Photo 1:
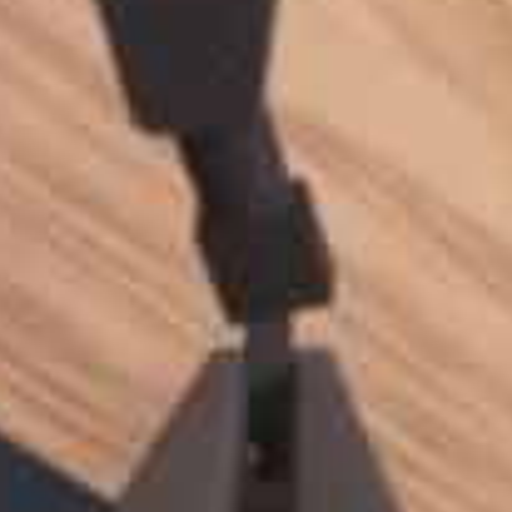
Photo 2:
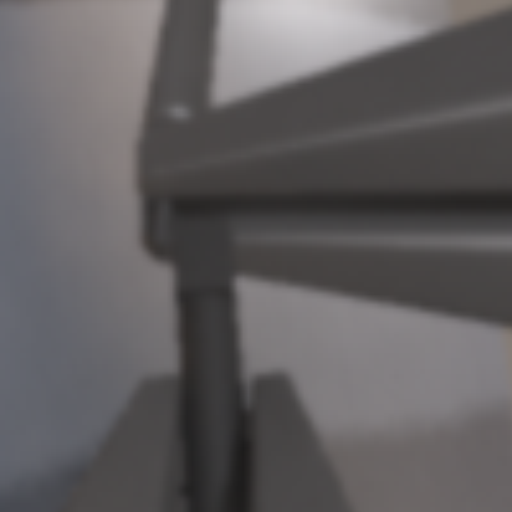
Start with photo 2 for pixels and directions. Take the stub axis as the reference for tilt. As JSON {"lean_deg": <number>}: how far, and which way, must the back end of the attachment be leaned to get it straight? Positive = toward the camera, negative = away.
{"lean_deg": 14}
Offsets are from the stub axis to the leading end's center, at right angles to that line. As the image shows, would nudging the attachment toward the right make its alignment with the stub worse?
Yes
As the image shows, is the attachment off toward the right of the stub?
Yes
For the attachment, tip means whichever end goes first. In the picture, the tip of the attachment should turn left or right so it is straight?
right
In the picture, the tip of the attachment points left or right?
left
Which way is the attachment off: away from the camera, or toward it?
toward
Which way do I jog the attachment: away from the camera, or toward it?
away
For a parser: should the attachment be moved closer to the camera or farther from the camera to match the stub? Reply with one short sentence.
It should be moved farther from the camera.
